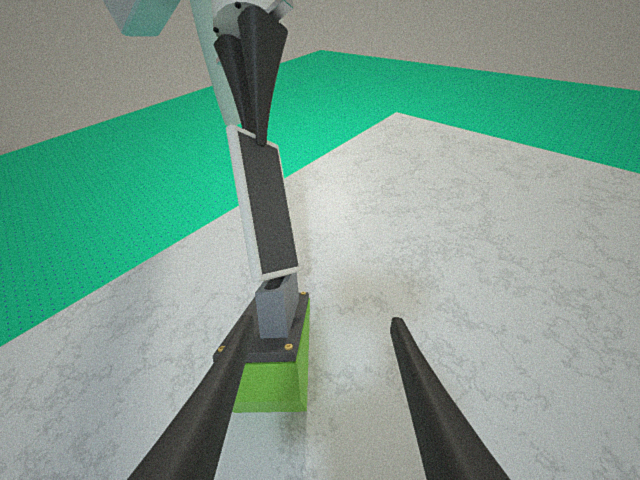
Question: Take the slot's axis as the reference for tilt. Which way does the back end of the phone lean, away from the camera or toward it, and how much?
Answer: Away from the camera, 16 degrees.
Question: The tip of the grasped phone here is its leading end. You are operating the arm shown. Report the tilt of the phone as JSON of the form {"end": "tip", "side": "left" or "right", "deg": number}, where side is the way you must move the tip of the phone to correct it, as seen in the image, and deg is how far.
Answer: {"end": "tip", "side": "left", "deg": 4}
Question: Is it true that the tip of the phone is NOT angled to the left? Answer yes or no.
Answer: yes
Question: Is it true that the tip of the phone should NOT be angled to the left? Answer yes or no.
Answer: no
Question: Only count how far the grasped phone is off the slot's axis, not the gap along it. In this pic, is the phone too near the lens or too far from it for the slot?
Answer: Too near
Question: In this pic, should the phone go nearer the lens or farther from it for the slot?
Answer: Farther
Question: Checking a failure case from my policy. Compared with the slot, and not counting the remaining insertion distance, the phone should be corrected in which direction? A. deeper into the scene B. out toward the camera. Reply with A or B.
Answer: A
